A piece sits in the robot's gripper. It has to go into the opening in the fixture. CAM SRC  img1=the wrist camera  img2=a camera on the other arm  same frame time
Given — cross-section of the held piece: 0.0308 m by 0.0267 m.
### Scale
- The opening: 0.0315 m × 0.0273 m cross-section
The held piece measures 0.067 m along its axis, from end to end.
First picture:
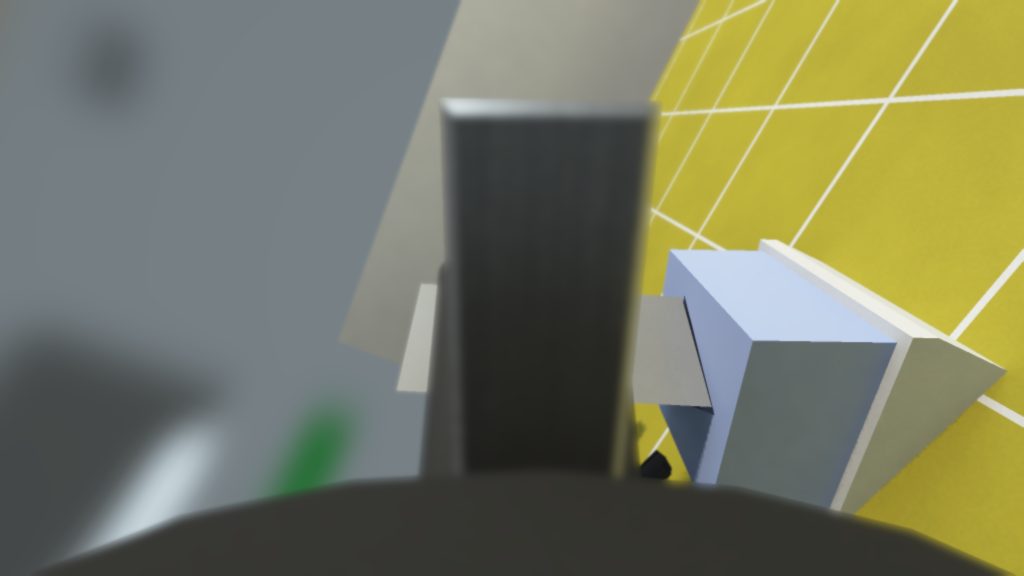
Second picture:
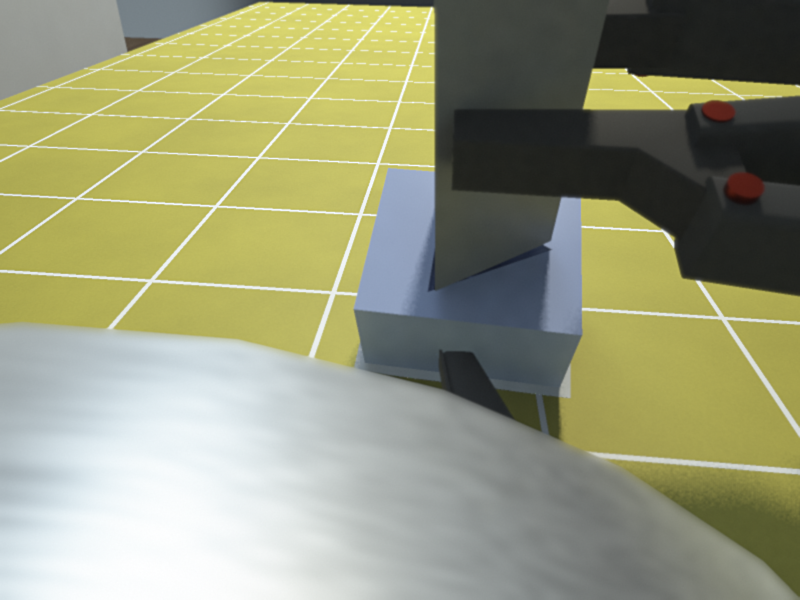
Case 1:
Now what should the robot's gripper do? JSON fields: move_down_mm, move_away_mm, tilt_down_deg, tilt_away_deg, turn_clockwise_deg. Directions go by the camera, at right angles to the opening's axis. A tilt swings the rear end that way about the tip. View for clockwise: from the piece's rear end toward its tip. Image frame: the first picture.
{"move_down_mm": 0.1, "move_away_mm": 0.1, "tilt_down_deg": 2, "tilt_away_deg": 1, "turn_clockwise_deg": 6}
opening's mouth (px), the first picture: (686, 367)
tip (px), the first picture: (683, 366)
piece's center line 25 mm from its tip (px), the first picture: (583, 361)
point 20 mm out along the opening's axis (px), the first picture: (605, 365)
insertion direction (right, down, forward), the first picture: [1.00, 0.02, -0.01]
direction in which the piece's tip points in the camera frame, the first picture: [1.00, 0.05, 0.00]
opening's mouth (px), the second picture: (474, 242)
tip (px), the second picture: (474, 239)
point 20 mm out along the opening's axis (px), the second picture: (480, 181)
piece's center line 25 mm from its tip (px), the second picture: (481, 157)
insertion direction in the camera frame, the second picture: [0.05, 0.55, 0.83]
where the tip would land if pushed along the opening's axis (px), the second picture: (474, 241)
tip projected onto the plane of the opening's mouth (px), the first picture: (686, 366)
